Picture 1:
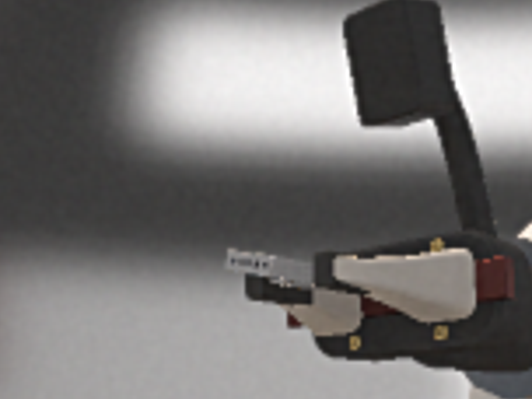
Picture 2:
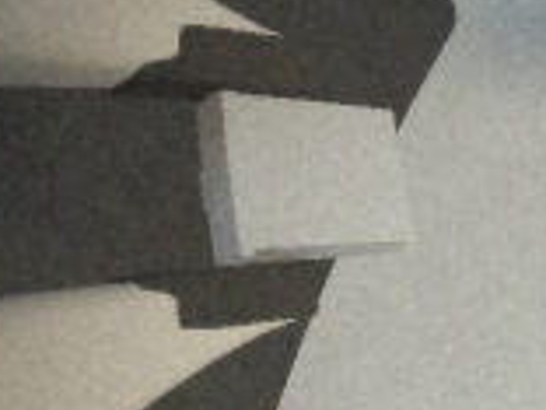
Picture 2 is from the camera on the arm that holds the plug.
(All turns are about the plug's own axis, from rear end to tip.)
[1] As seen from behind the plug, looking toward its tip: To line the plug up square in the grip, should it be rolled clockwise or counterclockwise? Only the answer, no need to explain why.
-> clockwise
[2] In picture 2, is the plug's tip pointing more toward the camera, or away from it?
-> away
